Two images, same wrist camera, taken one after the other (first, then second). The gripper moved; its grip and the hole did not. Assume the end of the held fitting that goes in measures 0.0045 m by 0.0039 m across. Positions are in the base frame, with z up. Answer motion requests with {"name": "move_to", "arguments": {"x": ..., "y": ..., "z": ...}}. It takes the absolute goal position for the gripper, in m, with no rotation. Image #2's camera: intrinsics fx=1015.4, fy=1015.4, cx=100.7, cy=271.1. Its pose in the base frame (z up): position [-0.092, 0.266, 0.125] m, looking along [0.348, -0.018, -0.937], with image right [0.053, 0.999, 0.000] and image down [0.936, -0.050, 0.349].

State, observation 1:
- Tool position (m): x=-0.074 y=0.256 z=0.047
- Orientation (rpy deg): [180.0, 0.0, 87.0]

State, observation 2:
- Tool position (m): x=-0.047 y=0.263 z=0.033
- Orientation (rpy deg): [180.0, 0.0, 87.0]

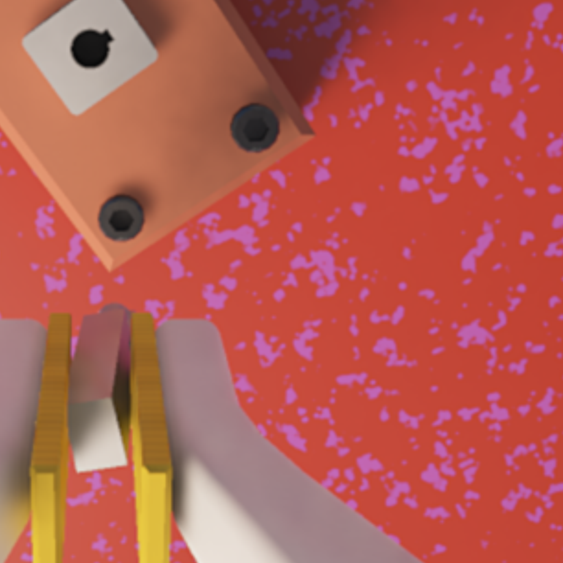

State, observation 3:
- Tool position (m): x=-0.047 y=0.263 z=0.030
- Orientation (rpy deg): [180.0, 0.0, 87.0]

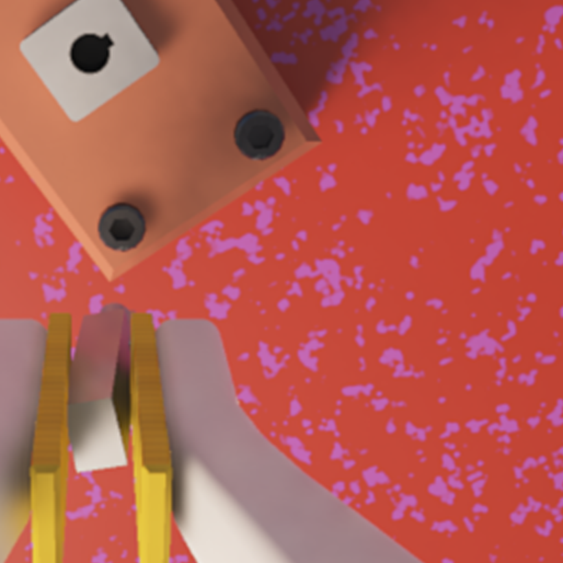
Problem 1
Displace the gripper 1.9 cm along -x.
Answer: {"name": "move_to", "arguments": {"x": -0.066, "y": 0.263, "z": 0.030}}

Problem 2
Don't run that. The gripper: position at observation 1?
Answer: x=-0.074 y=0.256 z=0.047
